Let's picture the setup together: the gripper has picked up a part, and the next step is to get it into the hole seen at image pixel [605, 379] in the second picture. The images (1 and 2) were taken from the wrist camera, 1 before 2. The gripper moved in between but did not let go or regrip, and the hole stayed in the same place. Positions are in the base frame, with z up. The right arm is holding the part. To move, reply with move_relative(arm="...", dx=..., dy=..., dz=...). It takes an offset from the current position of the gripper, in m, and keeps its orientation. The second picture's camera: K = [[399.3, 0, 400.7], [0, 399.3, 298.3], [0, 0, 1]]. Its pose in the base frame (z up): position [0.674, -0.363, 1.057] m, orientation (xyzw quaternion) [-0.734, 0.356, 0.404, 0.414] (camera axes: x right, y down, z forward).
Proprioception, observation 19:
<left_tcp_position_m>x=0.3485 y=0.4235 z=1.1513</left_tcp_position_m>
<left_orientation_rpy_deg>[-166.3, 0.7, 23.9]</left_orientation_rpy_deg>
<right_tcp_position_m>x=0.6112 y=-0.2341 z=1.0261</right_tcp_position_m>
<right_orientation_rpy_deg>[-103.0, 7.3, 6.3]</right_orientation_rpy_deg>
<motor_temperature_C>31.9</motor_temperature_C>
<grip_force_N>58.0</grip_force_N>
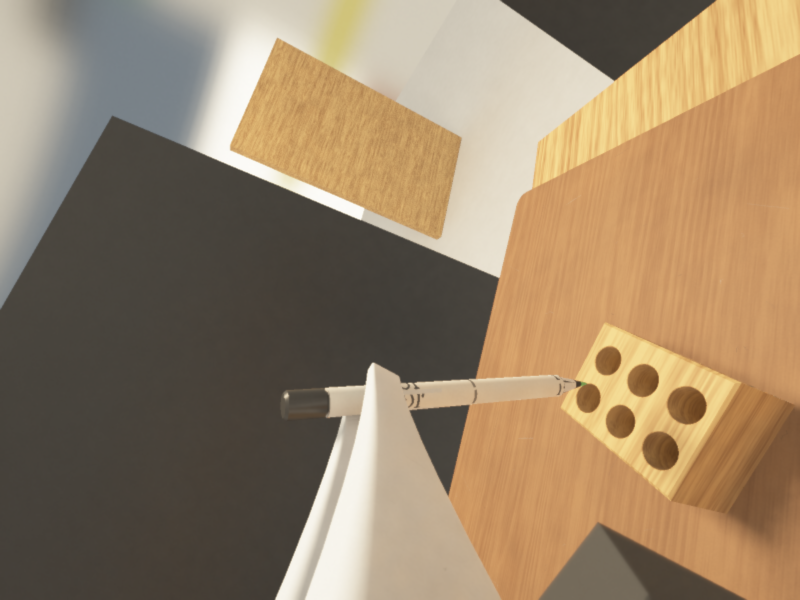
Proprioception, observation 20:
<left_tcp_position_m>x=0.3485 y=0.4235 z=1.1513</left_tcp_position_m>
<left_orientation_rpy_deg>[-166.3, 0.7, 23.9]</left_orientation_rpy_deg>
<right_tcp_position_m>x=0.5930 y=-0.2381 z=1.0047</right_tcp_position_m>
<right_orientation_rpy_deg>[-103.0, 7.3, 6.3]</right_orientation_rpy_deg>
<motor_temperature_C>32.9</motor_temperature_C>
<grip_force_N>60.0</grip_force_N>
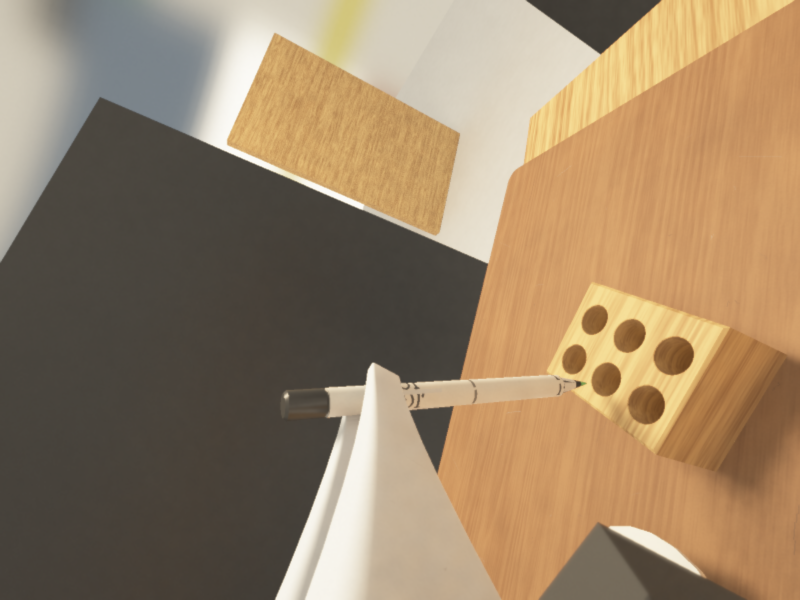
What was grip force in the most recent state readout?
60.0 N

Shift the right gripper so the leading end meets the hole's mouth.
move_relative(arm="right", dx=0.0052, dy=0.0007, dz=-0.0100)

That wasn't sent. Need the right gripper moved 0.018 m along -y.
move_relative(arm="right", dx=0.0000, dy=-0.0180, dz=0.0000)
